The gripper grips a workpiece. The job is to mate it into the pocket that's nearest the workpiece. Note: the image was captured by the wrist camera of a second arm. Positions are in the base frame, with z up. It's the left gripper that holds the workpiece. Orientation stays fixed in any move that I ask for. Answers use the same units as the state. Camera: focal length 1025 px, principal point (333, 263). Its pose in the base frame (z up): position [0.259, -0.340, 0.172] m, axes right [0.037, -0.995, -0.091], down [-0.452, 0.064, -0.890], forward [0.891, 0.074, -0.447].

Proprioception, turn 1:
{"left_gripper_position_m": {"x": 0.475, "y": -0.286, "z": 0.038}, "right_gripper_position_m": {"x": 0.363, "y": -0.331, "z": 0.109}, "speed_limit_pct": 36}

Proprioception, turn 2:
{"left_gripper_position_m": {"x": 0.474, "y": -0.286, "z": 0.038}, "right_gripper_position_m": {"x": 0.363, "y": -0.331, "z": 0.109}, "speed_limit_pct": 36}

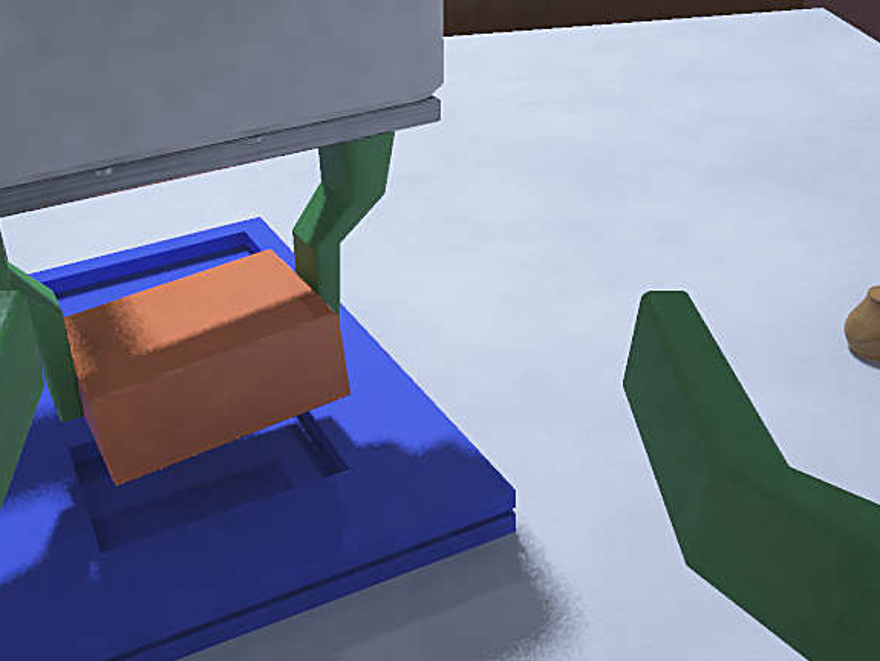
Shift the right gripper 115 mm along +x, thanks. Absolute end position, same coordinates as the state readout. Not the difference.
{"x": 0.478, "y": -0.331, "z": 0.109}
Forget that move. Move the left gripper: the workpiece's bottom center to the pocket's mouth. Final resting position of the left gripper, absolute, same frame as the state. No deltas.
{"x": 0.470, "y": -0.283, "z": 0.022}
